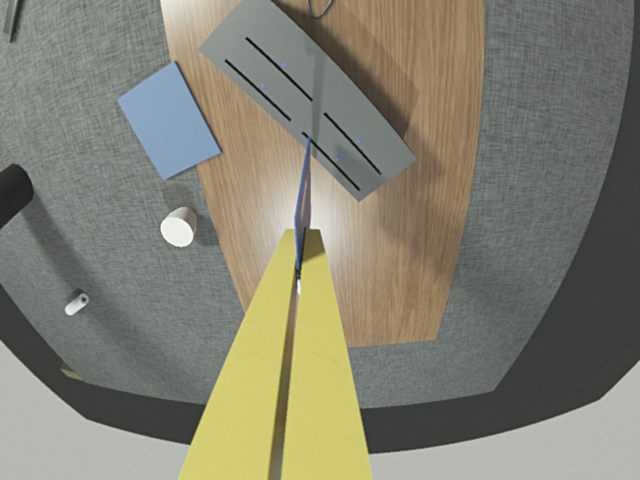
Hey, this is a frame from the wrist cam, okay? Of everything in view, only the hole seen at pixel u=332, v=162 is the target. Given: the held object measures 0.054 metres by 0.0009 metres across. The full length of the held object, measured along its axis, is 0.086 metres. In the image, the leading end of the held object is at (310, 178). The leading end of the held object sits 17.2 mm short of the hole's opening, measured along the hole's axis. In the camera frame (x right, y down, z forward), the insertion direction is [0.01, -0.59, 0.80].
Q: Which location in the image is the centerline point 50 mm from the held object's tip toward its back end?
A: (304, 225)
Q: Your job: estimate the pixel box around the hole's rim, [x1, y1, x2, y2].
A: [301, 131, 360, 191]
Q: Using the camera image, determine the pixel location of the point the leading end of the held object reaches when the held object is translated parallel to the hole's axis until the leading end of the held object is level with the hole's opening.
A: (311, 166)
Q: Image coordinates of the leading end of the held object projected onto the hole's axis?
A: (333, 173)
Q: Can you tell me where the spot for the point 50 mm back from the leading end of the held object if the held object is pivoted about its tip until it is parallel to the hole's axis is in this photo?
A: (305, 224)
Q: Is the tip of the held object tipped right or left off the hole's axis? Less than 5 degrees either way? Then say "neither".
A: neither
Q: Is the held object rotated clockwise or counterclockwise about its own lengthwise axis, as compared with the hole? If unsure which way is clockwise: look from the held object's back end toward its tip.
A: Clockwise
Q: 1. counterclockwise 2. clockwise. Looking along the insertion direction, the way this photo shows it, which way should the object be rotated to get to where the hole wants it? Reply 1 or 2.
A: 1
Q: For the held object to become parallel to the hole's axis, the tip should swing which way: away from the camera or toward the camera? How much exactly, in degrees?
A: Away, 1 degree
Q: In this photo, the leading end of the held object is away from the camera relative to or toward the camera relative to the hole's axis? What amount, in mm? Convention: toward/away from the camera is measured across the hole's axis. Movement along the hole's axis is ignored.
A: Away, 3.6 mm
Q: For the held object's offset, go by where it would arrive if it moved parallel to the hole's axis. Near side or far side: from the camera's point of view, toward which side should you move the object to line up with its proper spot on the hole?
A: Near side
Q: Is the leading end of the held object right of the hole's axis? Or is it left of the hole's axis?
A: Left
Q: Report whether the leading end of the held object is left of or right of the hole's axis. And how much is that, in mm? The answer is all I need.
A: Left, 13.6 mm
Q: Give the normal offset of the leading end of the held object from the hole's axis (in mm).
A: 14.0 mm
